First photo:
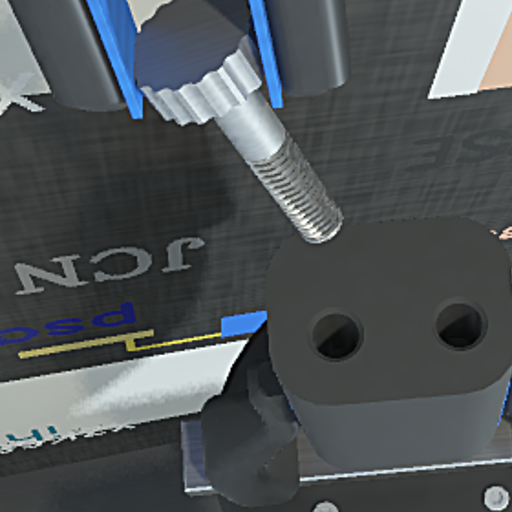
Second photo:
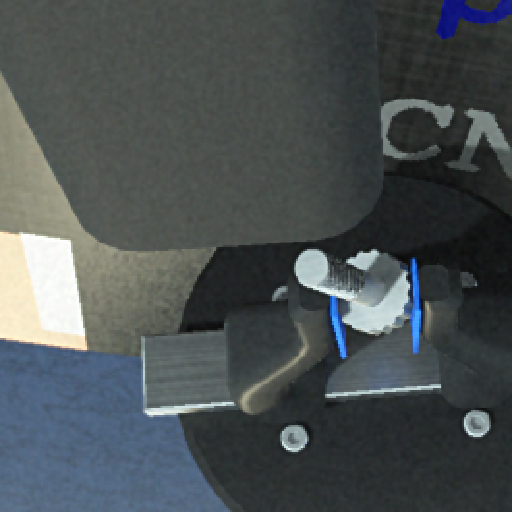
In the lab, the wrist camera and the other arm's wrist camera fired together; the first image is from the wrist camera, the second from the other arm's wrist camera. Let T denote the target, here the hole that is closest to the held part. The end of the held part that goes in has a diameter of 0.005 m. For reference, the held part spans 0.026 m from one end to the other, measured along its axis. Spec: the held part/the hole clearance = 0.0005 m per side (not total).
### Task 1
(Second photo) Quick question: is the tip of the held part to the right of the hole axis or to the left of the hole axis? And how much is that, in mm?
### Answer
left, 0.9 mm
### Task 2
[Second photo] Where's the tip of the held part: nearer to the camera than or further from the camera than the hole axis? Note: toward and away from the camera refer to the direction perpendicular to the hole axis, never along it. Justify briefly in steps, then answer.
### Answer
The second photo: tip at (311, 267), hole at (301, 163)
The first photo: tip at (321, 224), hole at (335, 334)
Let g be the gap along the axis, d the offset away from the second photo's camera, and s the offset to the right in the second photo
s ≈ -0.9 mm
In the second photo it looks 13.2 mm out along the axis: 0.56 g - 0.83 d - 0.01 s = 13.2
In the first photo it looks 11.3 mm out along the axis: 0.32 g + 0.91 d + 0.27 s = 11.3
Solving: g = 27.8 mm, d = 2.9 mm
Final answer: further
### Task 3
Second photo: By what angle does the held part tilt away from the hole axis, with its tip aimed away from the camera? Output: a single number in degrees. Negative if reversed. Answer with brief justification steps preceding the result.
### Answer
Tip at (311, 267)
20 mm back along its center line: (365, 289)
If it were straight, that would be at (323, 333)
The difference has a component of 30.8 px further from the camera
At about 6.24 px/mm, that's 30.8 / 6.24 = 4.9 mm
Its back end leans asin(4.9 / 20) = 14° that way, so its tip points nearer to the camera
Final answer: -14
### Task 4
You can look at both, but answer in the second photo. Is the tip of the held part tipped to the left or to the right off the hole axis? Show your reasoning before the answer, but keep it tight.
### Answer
Tip at (311, 267)
20 mm back along its center line: (365, 289)
If it were straight, that would be at (323, 333)
The difference has a component of 49.3 px to the right
At about 7.0 px/mm, that's 49.3 / 7.0 = 7.0 mm
Its back end leans asin(7.0 / 20) = 20° that way, so its tip points to the left
Final answer: left
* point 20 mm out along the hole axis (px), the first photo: (319, 278)
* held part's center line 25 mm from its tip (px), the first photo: (194, 45)
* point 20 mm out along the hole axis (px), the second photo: (316, 255)
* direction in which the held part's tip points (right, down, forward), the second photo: [-0.26, -0.11, -0.96]
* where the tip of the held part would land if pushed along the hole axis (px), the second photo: (288, 142)
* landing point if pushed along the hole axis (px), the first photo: (342, 313)
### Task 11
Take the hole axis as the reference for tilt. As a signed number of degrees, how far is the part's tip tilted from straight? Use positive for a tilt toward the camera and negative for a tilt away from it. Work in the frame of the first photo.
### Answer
+20°
